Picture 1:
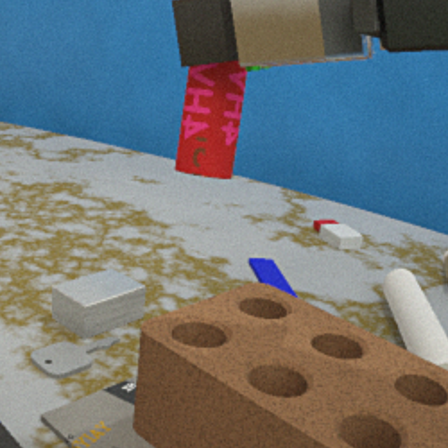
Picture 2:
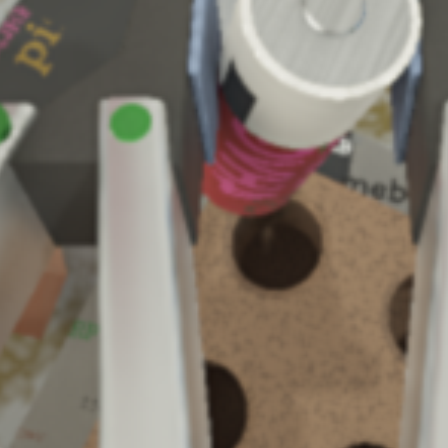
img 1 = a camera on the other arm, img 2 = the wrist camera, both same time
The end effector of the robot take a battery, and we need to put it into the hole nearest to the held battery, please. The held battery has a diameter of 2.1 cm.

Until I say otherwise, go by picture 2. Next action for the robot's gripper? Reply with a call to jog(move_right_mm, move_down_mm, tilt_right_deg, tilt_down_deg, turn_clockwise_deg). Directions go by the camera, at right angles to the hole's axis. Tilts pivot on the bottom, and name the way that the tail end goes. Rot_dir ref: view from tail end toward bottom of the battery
jog(3.4, 4.7, -11, 0, 0)
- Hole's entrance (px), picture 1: (199, 331)
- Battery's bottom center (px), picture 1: (202, 174)
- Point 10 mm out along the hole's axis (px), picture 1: (202, 309)
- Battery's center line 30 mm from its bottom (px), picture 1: (214, 93)
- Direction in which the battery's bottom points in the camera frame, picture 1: [-0.13, 0.96, 0.25]
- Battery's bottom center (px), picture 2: (248, 157)
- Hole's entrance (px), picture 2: (276, 241)
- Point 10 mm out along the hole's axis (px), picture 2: (275, 234)
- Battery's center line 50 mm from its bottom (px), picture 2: (299, 66)
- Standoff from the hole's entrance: 65 mm
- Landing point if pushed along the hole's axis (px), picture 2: (263, 221)
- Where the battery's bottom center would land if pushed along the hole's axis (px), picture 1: (186, 331)
